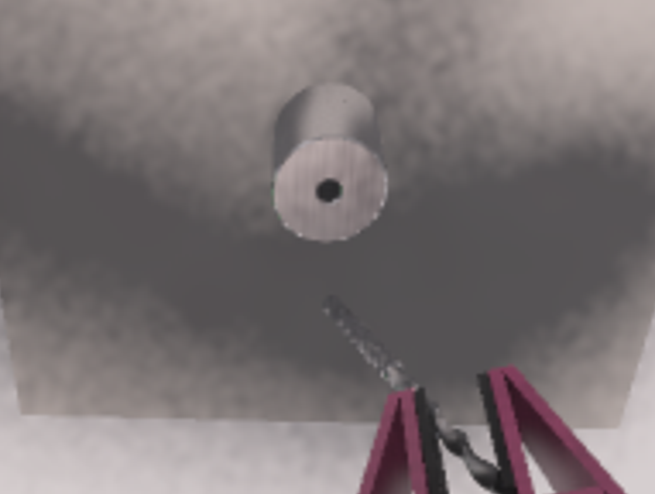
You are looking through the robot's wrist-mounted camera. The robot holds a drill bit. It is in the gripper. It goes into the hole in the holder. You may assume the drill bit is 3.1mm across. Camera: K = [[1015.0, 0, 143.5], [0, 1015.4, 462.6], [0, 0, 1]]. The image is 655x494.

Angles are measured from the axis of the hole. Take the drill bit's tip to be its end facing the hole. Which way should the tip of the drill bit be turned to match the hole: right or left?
Right
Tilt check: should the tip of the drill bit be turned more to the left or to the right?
right
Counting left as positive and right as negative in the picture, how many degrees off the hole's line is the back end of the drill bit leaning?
-19°
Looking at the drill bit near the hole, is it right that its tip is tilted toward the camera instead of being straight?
No
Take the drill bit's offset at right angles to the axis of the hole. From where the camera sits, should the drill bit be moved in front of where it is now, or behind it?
in front
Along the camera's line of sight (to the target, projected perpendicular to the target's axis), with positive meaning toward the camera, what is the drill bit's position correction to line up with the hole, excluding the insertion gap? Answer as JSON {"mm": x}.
{"mm": 19.3}
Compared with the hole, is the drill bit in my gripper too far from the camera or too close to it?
It's too far from the camera.
